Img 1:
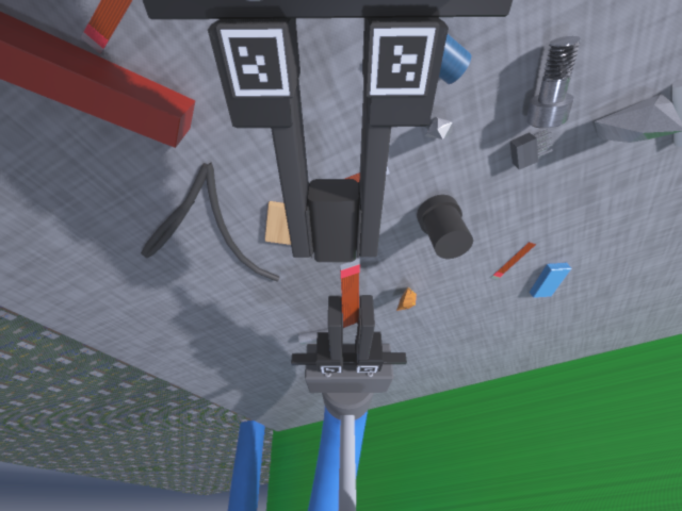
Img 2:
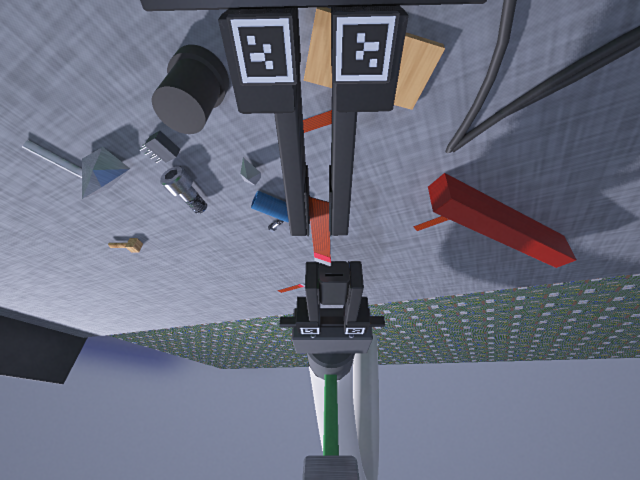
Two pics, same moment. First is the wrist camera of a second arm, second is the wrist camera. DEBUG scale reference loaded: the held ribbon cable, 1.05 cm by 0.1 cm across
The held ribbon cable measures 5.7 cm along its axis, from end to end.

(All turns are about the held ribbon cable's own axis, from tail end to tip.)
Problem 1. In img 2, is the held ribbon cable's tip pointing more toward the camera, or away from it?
away

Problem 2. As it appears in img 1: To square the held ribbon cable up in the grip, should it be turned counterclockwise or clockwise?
clockwise

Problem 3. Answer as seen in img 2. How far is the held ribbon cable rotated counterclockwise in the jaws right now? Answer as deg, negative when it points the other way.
-23

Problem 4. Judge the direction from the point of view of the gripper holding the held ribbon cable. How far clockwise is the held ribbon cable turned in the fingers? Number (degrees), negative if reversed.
23

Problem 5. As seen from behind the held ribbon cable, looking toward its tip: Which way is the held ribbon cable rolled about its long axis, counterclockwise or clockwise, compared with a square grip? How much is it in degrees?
23° clockwise
